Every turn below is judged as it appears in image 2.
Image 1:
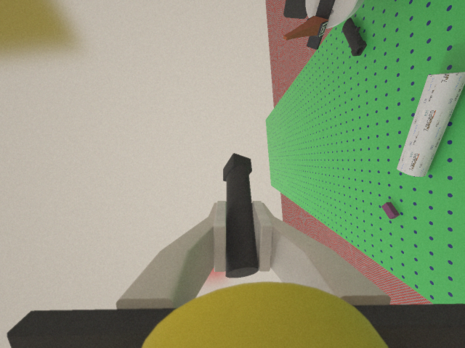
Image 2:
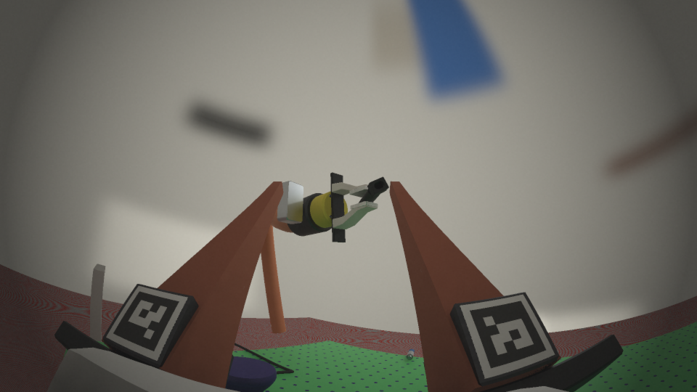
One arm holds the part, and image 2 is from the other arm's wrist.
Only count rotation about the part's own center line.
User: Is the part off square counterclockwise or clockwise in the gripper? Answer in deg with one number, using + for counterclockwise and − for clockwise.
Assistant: 23.9
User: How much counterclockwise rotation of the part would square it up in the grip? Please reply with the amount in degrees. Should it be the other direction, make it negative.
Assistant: -23.9
